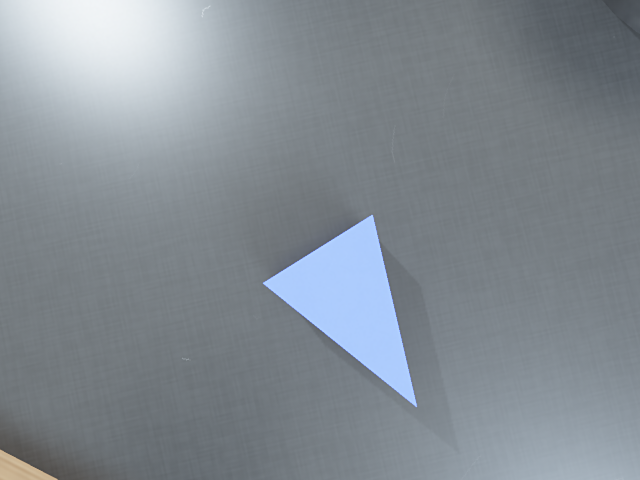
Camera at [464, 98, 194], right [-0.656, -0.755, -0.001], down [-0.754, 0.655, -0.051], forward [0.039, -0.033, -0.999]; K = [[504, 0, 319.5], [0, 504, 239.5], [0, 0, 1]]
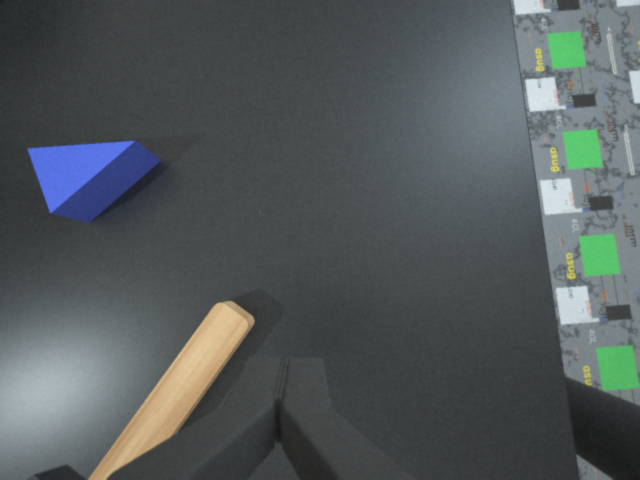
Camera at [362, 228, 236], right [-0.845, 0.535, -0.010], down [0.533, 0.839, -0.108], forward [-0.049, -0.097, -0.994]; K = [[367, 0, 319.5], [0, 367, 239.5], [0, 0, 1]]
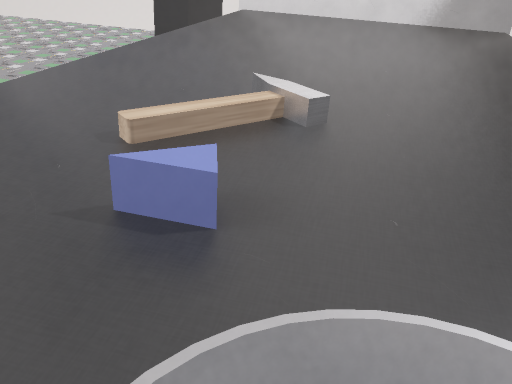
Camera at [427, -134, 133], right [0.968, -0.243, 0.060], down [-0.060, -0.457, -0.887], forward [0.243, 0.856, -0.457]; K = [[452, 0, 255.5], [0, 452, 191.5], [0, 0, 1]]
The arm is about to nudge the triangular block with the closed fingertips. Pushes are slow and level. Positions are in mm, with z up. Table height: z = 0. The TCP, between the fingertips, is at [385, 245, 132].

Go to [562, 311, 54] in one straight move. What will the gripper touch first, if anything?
Nothing
